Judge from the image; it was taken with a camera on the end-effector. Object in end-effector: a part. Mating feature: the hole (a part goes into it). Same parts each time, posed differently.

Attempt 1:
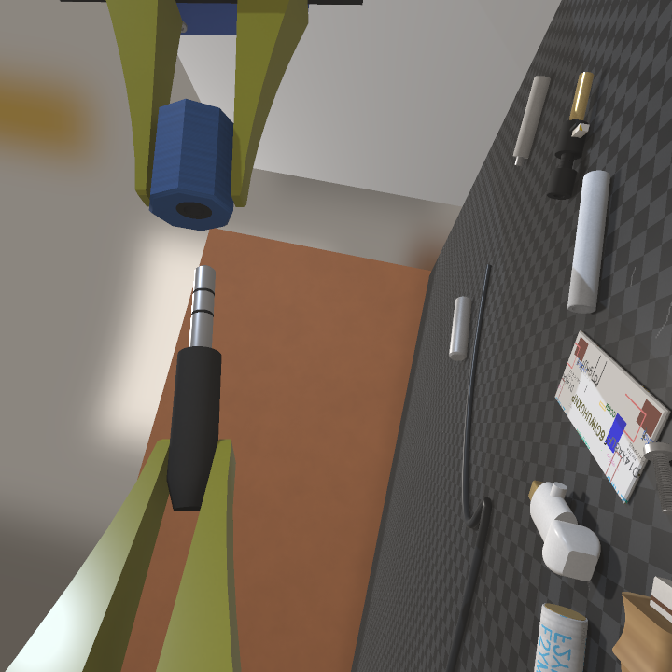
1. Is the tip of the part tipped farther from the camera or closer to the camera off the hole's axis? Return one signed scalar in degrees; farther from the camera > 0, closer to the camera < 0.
15
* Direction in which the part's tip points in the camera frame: [-0.08, -0.88, 0.46]

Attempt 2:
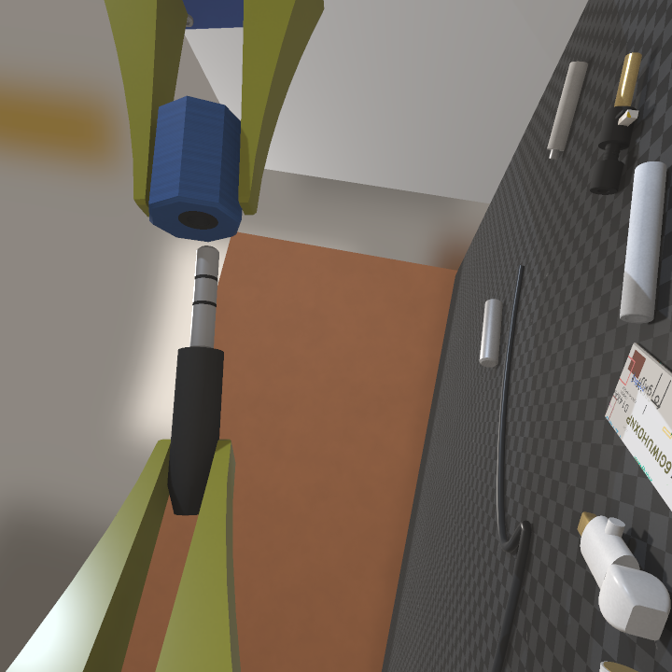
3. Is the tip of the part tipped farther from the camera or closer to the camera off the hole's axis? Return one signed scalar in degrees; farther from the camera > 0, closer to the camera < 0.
0
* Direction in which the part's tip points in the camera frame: [0.00, -0.97, 0.24]

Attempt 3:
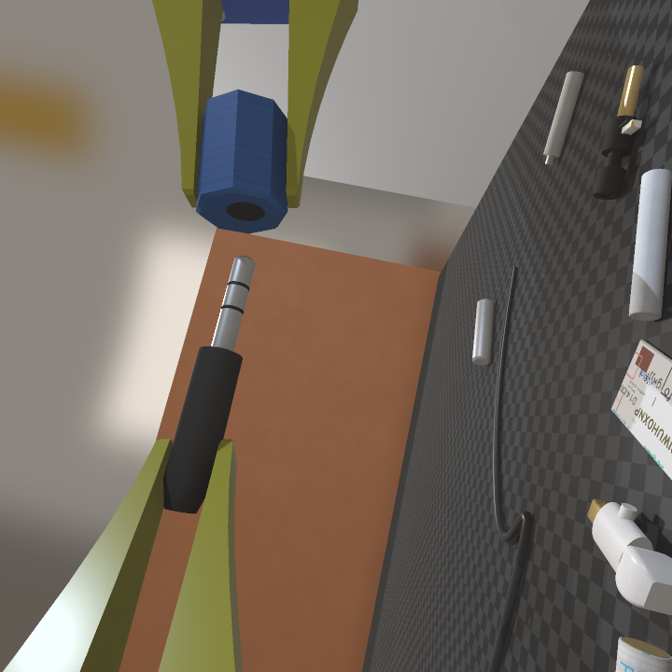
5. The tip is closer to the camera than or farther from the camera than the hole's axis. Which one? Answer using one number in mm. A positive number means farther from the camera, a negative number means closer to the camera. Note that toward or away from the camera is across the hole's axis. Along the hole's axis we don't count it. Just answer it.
4.0
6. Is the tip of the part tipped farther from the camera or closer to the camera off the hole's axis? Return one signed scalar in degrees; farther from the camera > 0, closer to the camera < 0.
4
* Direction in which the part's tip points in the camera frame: [0.16, -0.93, 0.34]

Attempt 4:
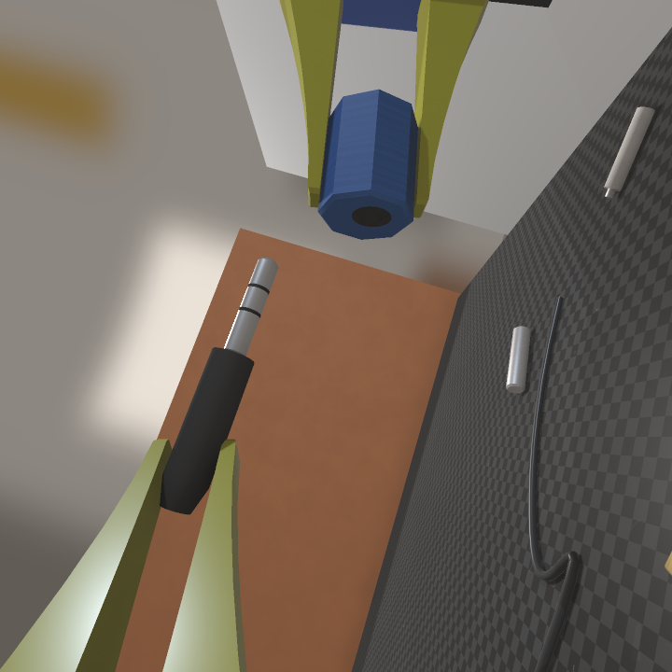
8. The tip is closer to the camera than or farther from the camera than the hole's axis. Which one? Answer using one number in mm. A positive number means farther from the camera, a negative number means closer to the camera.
10.6
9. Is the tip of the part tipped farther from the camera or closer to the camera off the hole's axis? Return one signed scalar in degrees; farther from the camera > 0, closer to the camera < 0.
2
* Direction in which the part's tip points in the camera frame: [0.28, -0.91, 0.30]

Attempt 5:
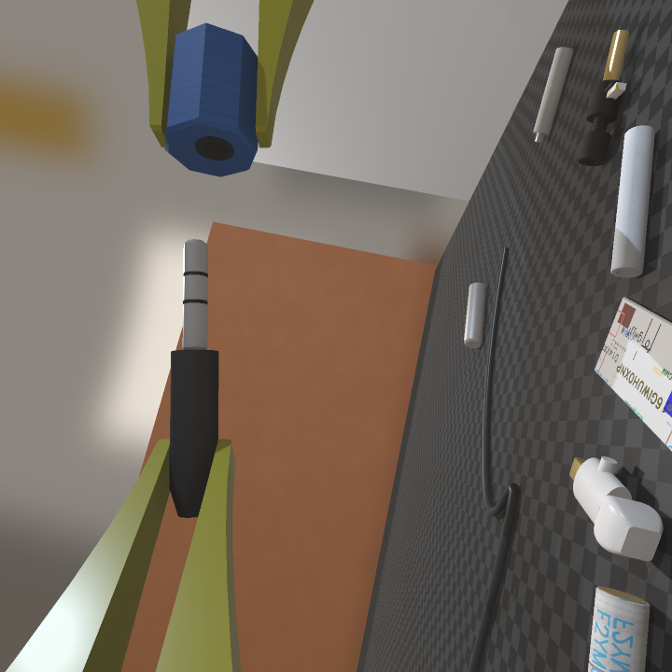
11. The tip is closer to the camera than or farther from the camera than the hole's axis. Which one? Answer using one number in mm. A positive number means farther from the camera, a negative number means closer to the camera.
-1.3
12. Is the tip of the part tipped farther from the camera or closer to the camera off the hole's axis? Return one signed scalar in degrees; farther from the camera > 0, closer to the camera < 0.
-6
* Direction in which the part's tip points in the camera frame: [-0.03, -0.99, 0.12]
